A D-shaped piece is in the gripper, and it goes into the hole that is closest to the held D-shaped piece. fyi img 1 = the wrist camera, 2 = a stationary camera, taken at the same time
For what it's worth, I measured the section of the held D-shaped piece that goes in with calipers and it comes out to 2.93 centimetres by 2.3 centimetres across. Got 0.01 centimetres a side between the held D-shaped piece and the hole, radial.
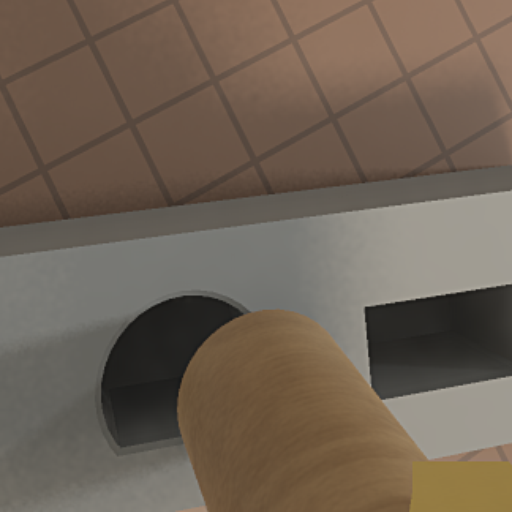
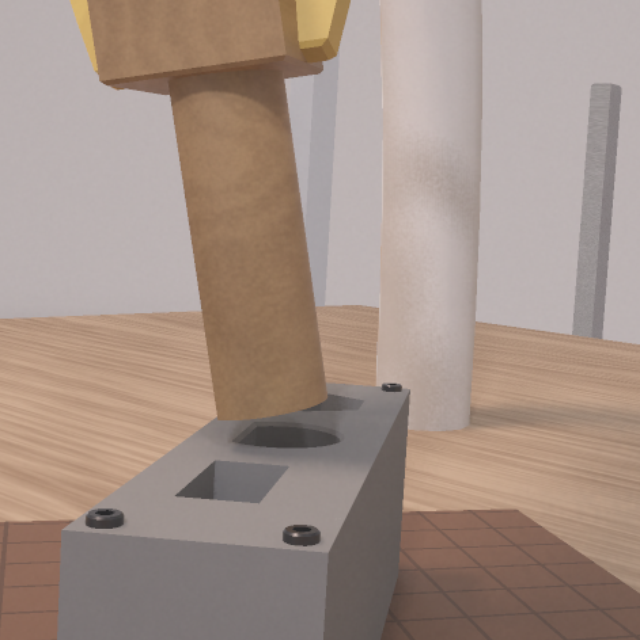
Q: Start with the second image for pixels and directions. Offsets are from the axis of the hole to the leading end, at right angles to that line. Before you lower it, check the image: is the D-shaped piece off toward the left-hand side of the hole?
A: Yes
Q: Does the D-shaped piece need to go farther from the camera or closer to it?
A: Farther from the camera, by 11.1 mm.
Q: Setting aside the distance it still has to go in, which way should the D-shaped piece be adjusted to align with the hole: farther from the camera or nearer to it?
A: Farther
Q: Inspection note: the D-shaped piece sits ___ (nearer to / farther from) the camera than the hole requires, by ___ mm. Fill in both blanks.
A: Nearer to, 11.1 mm
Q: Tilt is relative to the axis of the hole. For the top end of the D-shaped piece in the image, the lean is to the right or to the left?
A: left
